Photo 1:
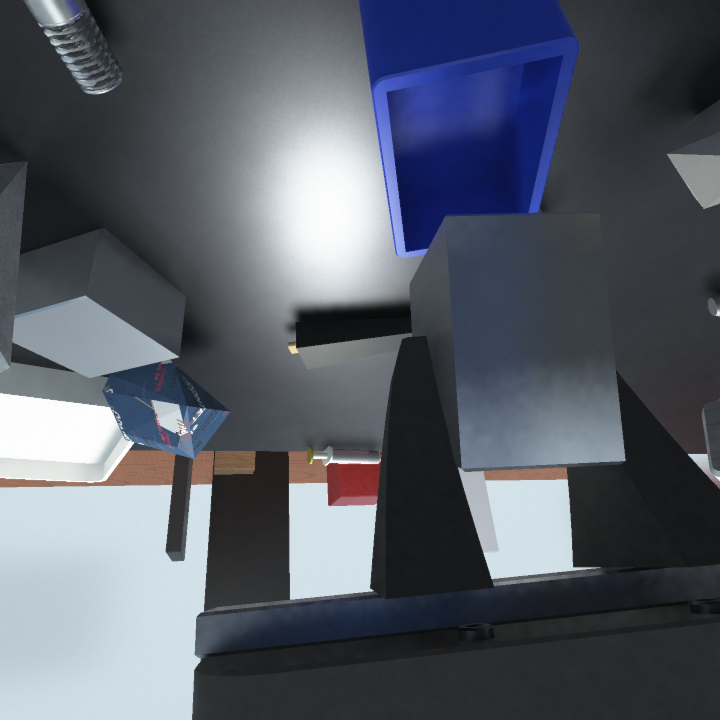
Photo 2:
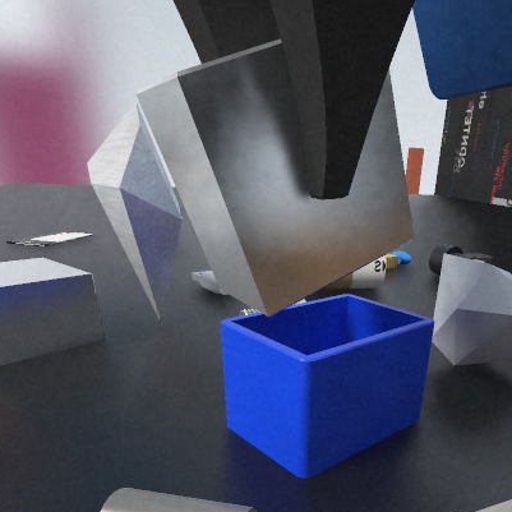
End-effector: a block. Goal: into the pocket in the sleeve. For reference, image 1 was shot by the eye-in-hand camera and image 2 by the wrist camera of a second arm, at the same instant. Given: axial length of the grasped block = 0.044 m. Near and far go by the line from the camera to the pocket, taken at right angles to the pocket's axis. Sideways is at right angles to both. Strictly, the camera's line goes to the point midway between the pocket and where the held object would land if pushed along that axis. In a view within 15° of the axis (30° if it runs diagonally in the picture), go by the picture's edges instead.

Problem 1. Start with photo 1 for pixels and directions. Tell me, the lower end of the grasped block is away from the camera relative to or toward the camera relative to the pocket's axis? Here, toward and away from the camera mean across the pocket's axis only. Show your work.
Photo 1: leading end at (485, 253), pocket at (467, 174)
Photo 2: leading end at (314, 266), pocket at (331, 320)
Let g be the gap along the axis, d the offset away from photo 1's camera, and s the offset to the right in photo 1
s ≈ -0.4 mm
In photo 1 it looks 16.6 mm out along the axis: 0.7 g + 0.71 d = 16.6
In photo 2 it looks 12.7 mm out along the axis: 0.95 g - 0.25 d - 0.16 s = 12.7
Solving: g = 15.4 mm, d = 8.2 mm
So: Away
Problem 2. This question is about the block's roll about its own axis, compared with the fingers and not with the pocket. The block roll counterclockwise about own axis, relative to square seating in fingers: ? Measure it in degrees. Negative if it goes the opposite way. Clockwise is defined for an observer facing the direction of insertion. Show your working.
Across its leading end, its midline runs from (426, 254) to (543, 251)
Square in the fingers, that would run from (426, 254) to (543, 252)
So it's rolled about 1° counterclockwise
So: +1
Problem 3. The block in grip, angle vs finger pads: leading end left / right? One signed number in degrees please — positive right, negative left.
+2
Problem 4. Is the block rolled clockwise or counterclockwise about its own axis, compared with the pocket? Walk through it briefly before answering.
Across its leading end, its midline runs from (426, 254) to (543, 251)
Matched to the pocket, that would run from (425, 258) to (547, 247)
So it's rolled about 11° clockwise
So: Clockwise
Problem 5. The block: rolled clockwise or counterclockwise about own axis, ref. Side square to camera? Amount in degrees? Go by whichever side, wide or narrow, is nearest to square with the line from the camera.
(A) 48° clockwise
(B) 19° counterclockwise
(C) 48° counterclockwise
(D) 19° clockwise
D
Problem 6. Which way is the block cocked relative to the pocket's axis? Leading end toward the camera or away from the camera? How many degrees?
Toward, 18°
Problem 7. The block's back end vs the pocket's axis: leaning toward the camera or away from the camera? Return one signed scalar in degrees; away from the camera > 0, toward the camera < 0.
+18
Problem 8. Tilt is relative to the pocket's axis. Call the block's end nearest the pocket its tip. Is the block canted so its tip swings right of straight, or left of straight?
Right
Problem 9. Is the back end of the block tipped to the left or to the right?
left
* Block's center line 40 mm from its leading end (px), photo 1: (499, 439)
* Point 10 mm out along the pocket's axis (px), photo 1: (476, 209)
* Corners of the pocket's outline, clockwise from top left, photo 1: (386, 91), (563, 54), (524, 232), (405, 252)
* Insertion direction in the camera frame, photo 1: [-0.08, -0.89, 0.45]
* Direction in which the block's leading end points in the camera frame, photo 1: [-0.04, -0.99, 0.12]
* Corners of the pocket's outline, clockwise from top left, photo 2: (230, 321), (348, 295), (425, 319), (307, 355)
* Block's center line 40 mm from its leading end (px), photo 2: (258, 73)
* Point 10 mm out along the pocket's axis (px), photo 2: (333, 283)
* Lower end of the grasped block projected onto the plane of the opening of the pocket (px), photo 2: (313, 327)
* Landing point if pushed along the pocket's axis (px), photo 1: (472, 200)
